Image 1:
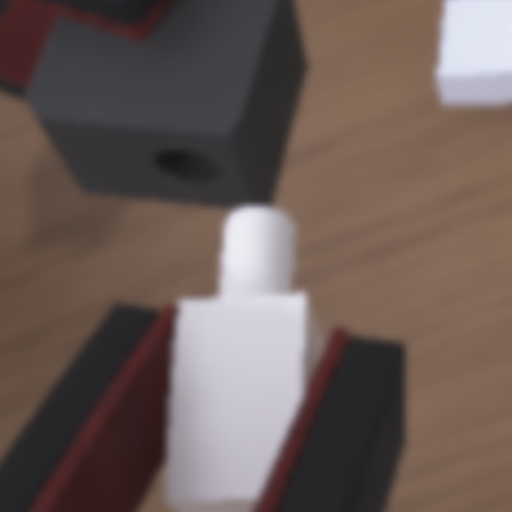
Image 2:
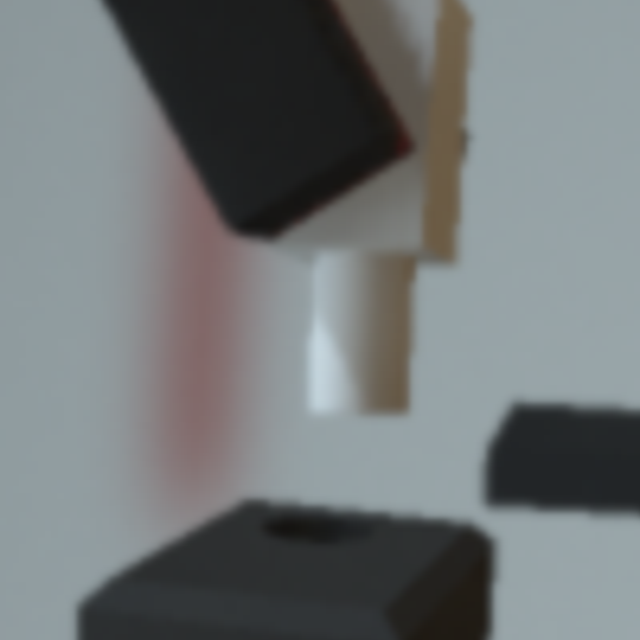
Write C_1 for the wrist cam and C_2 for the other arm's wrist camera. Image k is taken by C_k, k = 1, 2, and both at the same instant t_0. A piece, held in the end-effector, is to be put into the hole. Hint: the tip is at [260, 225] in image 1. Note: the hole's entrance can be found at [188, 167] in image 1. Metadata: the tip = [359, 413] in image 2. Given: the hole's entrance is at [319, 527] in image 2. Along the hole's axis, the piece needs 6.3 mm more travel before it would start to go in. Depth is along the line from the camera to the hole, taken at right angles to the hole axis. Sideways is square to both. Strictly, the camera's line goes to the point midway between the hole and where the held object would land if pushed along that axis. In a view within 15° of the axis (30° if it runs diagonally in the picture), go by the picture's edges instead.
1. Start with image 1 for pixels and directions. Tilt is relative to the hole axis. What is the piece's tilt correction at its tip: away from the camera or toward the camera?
The tip needs 7° toward the camera.

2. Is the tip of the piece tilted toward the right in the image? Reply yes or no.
no

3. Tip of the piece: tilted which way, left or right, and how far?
7° to the left

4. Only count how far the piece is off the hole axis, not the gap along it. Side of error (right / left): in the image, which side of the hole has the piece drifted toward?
Right

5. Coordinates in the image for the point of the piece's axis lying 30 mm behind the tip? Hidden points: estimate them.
[247, 500]

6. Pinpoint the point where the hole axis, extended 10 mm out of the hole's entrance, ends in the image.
[165, 248]

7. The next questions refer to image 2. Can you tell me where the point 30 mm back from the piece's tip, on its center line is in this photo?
[382, 15]

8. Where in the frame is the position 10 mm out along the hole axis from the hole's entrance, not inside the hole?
[325, 380]

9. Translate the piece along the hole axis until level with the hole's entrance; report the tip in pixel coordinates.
[355, 497]

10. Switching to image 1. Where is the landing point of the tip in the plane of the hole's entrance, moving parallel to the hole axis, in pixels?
[273, 173]

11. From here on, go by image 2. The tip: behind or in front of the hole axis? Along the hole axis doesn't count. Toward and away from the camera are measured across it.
behind

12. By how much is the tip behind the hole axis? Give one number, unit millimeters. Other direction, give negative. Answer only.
9.9
